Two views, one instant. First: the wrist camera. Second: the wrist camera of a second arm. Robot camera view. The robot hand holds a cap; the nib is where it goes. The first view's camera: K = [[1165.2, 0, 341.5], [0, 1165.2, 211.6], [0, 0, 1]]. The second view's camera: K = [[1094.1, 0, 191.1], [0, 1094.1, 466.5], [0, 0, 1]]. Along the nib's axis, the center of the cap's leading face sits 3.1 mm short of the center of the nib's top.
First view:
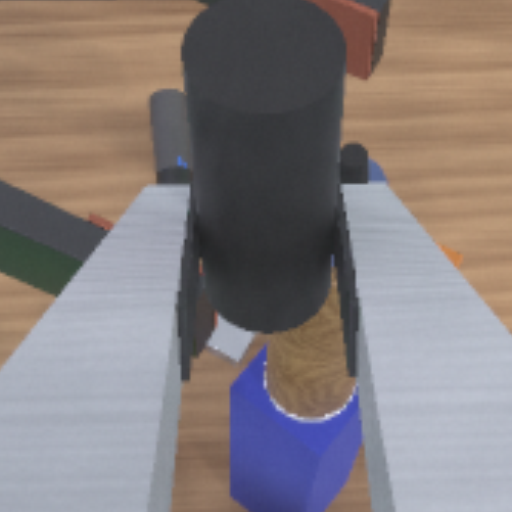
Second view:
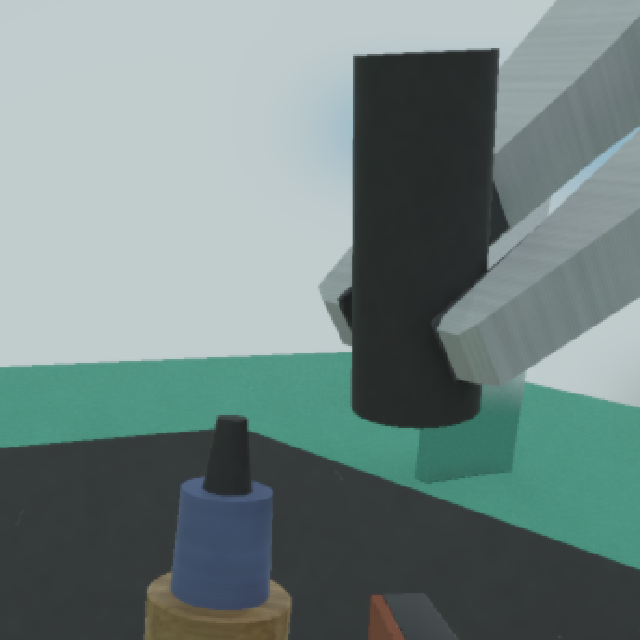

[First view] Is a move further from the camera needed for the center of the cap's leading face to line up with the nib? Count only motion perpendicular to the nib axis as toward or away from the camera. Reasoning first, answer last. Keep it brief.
The first view: bottom at (267, 278), nib at (353, 154)
The second view: bottom at (415, 408), nib at (232, 417)
Let g be the gap along the axis, d the offset away from the first view's camera, and s the offset to the right in the first view
s ≈ -10.5 mm
In the first view it looks -20.6 mm out along the axis: 0.5 g + 0.87 d + 0.05 s = -20.6
In the second view it looks 3.3 mm out along the axis: 0.98 g - 0.09 d + 0.18 s = 3.3
Solving: g = 3.0 mm, d = -24.8 mm
So: yes

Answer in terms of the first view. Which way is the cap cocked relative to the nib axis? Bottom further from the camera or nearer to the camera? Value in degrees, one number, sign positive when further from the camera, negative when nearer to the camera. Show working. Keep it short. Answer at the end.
If it were straight, the cap would be seen about 23° from end-on
It's seen about 32° from end-on
Its rear end leans 32 - 23 = 9° further from the camera, so its bottom points nearer to the camera
So: -9

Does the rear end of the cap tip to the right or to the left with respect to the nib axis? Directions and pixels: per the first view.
left

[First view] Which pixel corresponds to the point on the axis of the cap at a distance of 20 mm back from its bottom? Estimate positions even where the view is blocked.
(266, 201)

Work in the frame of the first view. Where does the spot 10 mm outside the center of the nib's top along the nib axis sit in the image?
(360, 123)

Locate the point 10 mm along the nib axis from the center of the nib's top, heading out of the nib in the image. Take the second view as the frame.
(237, 351)

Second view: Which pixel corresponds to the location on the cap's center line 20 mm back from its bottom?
(419, 274)

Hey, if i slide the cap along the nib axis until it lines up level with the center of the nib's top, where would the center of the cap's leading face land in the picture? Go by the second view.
(412, 429)

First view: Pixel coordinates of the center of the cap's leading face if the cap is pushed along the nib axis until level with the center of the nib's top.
(267, 286)

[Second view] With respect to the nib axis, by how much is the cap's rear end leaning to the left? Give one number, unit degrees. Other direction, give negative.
+5

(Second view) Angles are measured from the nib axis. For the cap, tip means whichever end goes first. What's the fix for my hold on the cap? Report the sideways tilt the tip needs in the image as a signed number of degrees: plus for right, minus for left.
-5°

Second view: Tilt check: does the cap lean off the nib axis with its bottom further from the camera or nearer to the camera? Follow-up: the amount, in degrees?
7° further

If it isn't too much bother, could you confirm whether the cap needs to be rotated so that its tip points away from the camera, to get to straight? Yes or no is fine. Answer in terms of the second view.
No
